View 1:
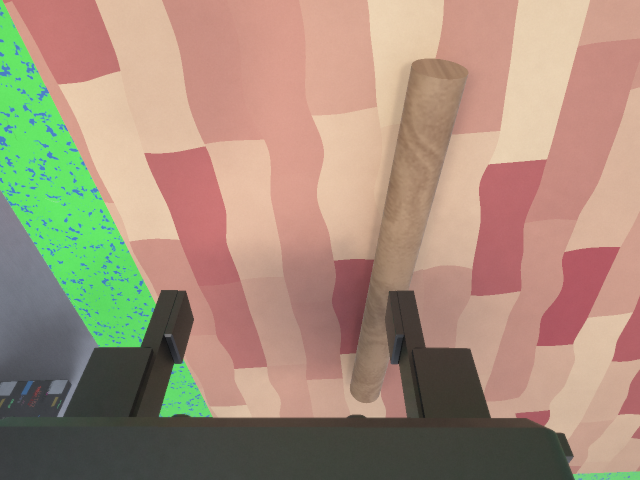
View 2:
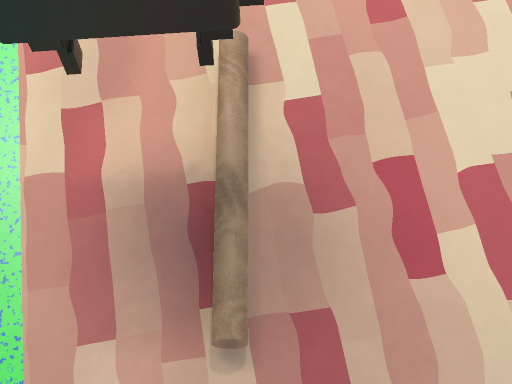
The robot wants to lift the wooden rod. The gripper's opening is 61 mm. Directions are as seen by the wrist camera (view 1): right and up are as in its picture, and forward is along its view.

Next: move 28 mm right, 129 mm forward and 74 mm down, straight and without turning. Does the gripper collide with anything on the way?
No
